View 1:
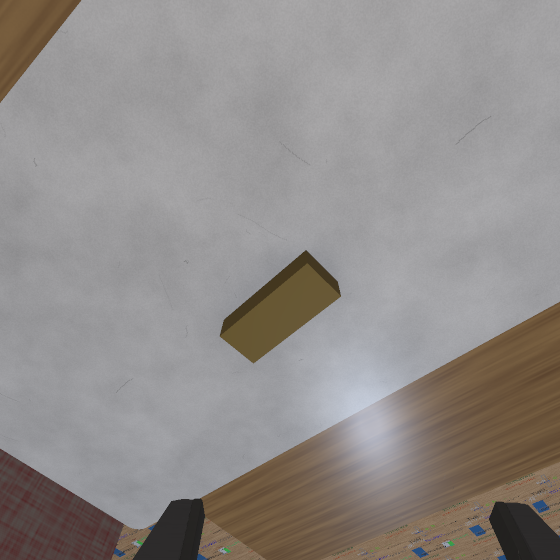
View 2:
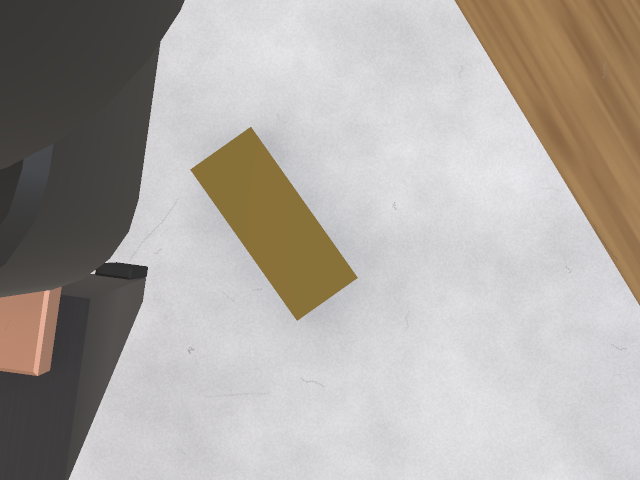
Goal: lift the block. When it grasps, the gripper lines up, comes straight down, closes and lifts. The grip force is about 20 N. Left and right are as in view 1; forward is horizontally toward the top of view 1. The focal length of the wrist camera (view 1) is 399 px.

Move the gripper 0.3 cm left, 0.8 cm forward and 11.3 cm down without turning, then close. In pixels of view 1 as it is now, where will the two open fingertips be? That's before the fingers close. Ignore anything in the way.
(239, 272) and (383, 271)

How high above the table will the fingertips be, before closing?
2.2 cm

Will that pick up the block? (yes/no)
no

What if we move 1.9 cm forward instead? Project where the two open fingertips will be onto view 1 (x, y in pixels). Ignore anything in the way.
(196, 454) and (512, 456)

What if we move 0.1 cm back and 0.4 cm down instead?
(207, 493) and (481, 496)
